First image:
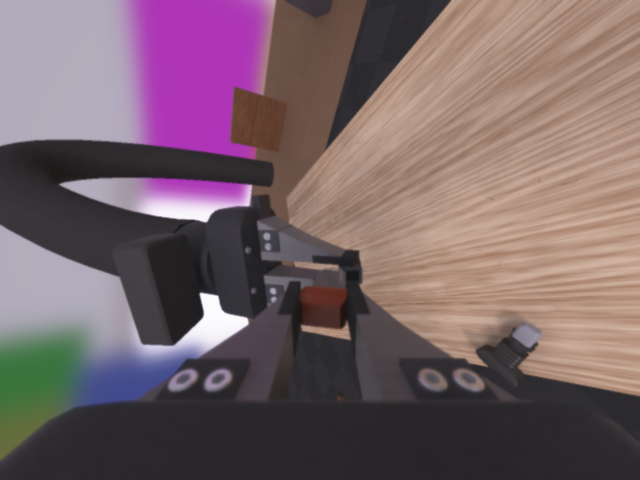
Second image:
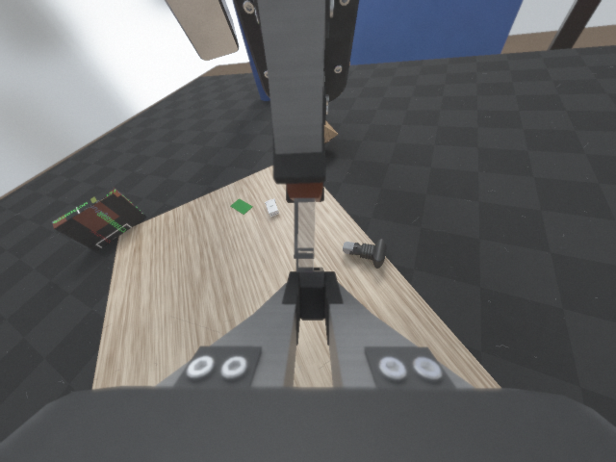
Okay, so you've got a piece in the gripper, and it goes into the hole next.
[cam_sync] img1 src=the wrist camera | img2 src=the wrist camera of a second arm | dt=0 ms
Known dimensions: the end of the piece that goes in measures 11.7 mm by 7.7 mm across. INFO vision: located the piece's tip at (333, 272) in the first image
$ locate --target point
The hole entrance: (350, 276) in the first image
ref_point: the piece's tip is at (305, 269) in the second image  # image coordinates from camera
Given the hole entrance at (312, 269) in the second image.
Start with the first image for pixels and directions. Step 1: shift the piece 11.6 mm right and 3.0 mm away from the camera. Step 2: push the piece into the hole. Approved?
Not yet. Swing the piece's rear end 5 degrees right, pivoting on its tip. Turn it 2 degrees counterclockwise, as seen from its rear end. Then make that move, and slide it straight in.

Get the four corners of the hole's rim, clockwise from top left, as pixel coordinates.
(341, 270), (359, 270), (359, 281), (341, 281)

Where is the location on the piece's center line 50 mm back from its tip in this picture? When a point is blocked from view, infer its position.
(320, 315)

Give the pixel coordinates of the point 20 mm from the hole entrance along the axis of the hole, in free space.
(351, 289)

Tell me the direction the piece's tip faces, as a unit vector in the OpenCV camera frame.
[0.18, -0.27, 0.95]

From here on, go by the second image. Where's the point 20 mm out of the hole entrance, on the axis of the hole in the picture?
(311, 231)

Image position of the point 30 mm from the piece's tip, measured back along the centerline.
(305, 206)

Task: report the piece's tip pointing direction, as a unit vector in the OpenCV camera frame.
[-0.01, 1.00, 0.05]

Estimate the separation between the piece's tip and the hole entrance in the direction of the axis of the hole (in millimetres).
1.4 mm

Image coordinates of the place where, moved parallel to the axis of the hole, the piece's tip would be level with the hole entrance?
(305, 272)

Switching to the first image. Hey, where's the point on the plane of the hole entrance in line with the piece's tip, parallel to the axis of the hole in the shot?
(333, 271)
